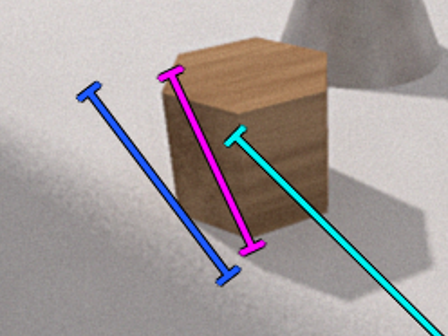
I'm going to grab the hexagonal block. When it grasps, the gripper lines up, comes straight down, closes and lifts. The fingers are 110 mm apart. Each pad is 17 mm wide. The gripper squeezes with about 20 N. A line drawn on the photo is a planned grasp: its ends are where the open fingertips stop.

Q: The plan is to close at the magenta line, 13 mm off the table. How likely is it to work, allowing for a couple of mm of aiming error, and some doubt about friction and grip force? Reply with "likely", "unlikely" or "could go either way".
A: likely
